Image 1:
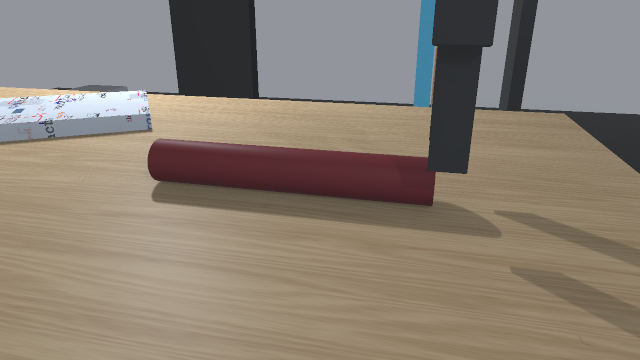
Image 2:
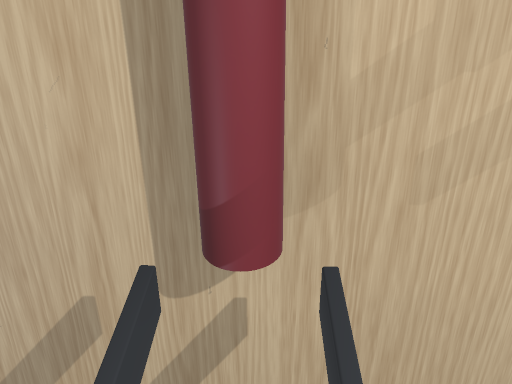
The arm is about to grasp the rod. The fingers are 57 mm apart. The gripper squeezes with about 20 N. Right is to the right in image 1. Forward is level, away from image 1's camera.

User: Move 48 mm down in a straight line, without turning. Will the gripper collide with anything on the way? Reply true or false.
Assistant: true
